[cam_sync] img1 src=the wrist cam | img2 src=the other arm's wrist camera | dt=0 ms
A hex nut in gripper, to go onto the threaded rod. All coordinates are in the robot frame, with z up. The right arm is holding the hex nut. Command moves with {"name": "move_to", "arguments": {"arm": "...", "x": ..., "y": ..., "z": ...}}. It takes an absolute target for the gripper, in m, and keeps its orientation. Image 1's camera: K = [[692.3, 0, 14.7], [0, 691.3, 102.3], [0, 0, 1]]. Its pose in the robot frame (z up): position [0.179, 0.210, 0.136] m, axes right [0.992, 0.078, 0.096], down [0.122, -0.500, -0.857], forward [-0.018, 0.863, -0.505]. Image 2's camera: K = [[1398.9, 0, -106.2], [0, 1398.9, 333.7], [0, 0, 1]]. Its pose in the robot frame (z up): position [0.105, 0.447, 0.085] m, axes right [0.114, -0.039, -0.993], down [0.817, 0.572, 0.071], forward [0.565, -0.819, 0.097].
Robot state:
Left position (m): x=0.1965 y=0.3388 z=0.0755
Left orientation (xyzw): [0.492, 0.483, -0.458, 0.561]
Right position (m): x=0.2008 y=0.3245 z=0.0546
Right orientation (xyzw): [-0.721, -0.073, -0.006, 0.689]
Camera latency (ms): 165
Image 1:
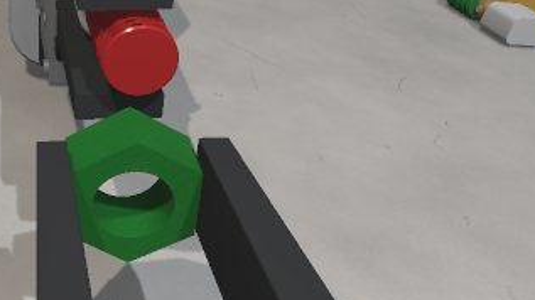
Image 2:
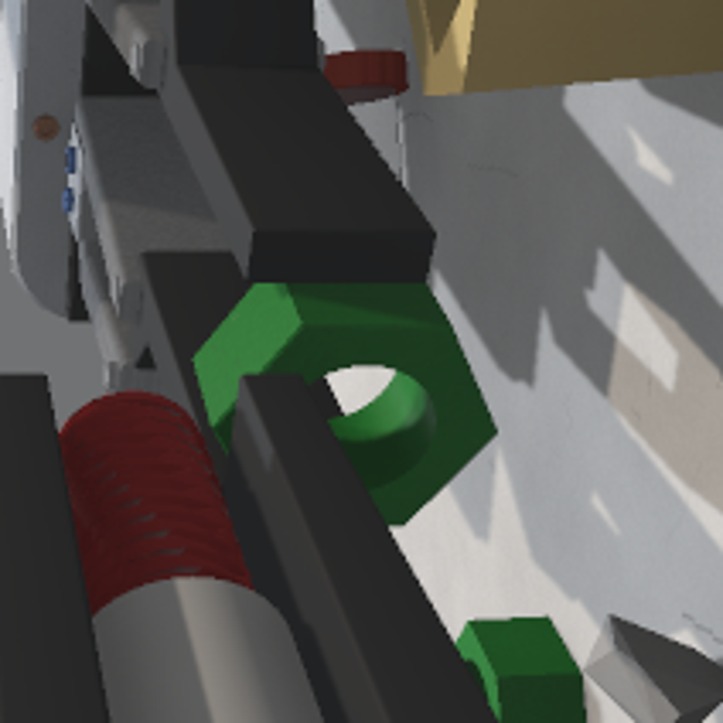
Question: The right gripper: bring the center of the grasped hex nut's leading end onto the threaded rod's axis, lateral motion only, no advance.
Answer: {"name": "move_to", "arguments": {"arm": "right", "x": 0.2000, "y": 0.3256, "z": 0.0784}}

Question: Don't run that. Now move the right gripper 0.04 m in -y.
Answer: {"name": "move_to", "arguments": {"arm": "right", "x": 0.2008, "y": 0.2845, "z": 0.0546}}

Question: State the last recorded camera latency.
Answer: 165 ms
